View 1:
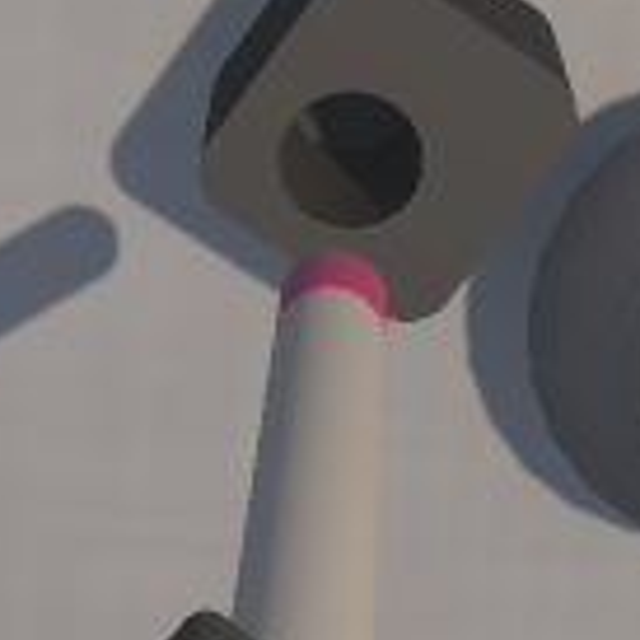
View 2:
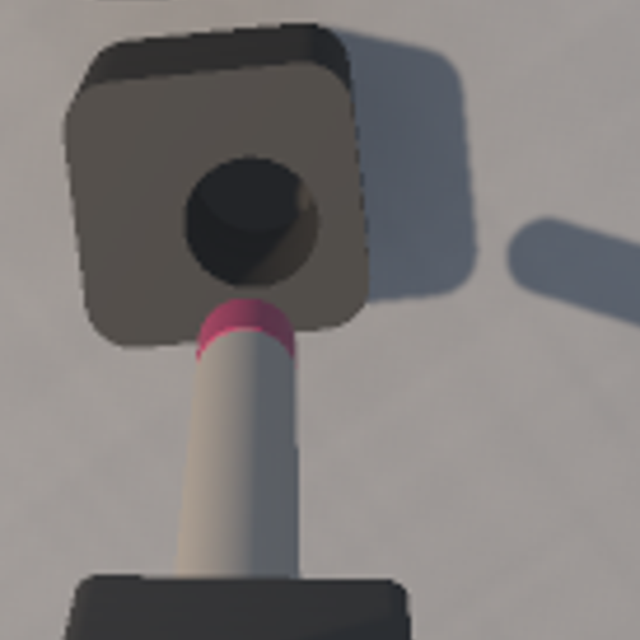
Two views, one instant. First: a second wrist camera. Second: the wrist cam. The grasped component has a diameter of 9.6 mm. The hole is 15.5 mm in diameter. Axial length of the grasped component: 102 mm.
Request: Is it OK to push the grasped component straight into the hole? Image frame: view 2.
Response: Yes. It's lined up and straight, so push it straight in.
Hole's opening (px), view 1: (350, 160)
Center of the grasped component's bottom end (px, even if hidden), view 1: (333, 295)
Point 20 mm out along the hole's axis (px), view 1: (352, 229)
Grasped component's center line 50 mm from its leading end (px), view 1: (306, 574)
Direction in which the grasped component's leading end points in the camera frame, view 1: [0.04, -0.27, 0.96]
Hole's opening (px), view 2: (251, 223)
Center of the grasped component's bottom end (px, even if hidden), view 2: (247, 340)
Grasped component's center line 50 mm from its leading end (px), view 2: (238, 562)
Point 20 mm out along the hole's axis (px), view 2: (245, 272)
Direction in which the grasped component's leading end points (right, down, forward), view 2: [-0.03, -0.23, 0.97]
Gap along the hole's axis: 37.8 mm
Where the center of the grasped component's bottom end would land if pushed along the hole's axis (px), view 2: (257, 238)
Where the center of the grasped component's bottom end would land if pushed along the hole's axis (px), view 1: (333, 154)
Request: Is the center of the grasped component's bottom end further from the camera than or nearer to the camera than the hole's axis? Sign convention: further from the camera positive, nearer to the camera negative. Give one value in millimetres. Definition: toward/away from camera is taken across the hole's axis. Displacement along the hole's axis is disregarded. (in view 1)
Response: -0.7
